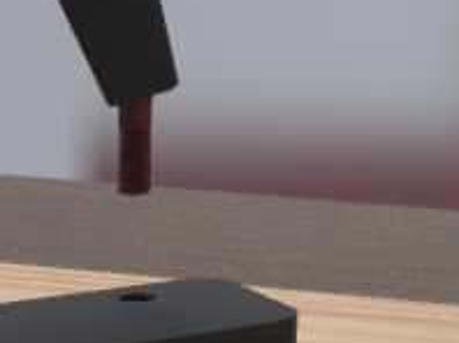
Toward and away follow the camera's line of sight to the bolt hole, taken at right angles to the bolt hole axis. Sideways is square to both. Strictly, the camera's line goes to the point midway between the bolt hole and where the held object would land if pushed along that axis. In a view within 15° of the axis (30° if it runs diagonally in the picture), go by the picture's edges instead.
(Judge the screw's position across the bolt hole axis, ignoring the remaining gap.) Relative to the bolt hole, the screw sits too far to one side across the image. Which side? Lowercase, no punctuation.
left

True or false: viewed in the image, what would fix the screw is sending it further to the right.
True

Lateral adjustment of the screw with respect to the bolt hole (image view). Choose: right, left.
Right

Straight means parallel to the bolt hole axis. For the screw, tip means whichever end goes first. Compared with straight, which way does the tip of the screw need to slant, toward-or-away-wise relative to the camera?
Toward the camera

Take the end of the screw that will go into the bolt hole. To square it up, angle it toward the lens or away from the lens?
Toward the lens

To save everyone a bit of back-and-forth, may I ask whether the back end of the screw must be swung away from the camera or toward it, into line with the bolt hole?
Away
